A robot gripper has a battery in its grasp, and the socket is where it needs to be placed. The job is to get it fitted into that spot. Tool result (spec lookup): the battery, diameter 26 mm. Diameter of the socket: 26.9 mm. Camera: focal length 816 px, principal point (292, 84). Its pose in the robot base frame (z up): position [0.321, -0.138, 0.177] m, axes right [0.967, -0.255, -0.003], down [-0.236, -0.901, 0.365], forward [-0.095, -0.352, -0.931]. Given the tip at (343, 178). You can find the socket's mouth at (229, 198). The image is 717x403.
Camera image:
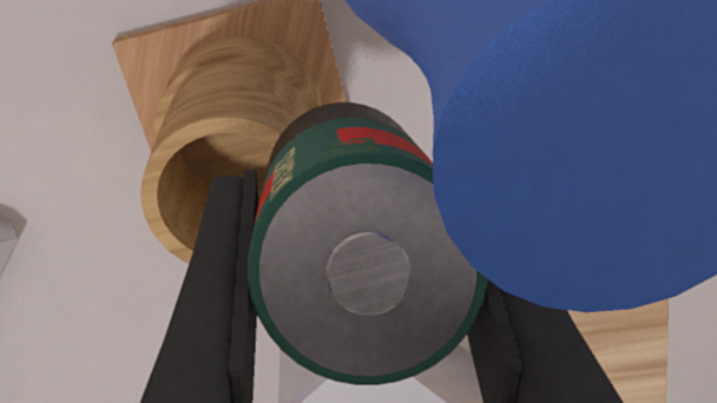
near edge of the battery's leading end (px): (346, 101)
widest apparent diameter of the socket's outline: 145 px
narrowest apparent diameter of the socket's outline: 127 px
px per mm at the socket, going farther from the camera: 4.8
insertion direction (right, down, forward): [0.00, -0.36, 0.93]
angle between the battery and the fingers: 26°
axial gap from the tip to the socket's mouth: 1.0 cm
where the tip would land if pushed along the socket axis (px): (340, 151)
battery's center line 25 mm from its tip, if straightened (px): (353, 262)
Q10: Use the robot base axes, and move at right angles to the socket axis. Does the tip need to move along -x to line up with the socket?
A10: yes
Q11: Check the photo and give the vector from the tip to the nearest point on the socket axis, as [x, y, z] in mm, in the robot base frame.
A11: [-22.1, -4.2, 0.0]
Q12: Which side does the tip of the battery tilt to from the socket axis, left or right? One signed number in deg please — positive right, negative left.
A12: 1
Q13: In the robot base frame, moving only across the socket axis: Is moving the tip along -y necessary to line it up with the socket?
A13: yes
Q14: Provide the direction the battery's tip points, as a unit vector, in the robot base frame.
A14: [-0.06, -0.28, -0.96]
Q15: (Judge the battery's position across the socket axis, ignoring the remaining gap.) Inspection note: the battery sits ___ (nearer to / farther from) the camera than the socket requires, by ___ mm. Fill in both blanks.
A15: Nearer to, 10 mm
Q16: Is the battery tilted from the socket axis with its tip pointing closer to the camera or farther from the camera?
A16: farther
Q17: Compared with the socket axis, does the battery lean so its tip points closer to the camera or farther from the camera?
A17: farther
